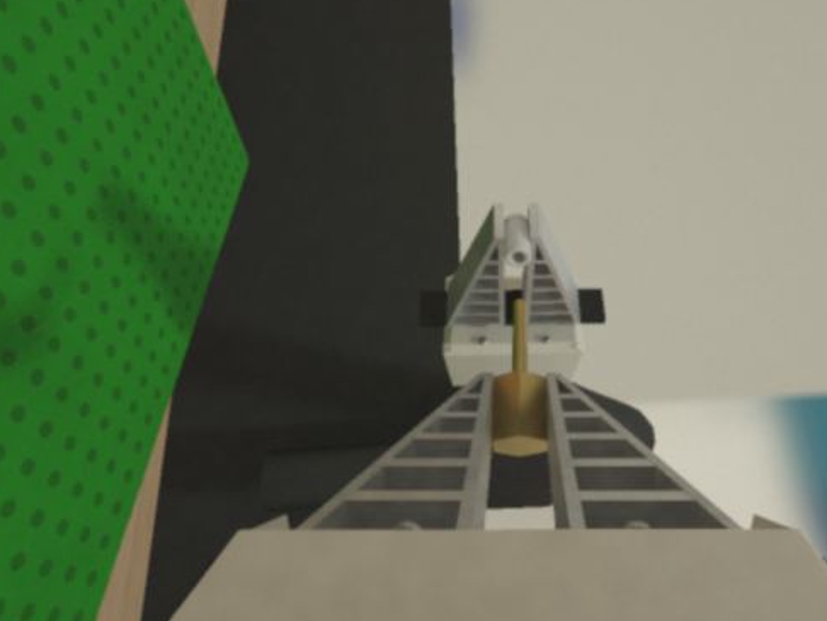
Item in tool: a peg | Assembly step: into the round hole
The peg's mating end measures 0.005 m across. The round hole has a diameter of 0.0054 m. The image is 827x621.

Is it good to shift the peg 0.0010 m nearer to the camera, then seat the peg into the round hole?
Not yet. Swing the peg's back end 3° to the right and 9° nearer to the camera, pivoting on its tip. Then make that move, and guide it straight in.
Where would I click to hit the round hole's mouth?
(518, 258)
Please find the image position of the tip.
(519, 303)
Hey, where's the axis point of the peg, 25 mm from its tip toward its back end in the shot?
(519, 365)
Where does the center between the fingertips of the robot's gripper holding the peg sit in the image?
(519, 397)
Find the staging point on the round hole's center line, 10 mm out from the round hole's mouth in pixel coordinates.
(519, 275)
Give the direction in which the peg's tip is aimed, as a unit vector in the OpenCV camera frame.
[-0.01, -0.82, 0.57]
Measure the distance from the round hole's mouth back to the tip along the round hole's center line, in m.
0.0239
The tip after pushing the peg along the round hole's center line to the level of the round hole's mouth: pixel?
(517, 260)
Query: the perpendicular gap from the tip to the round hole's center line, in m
0.0011
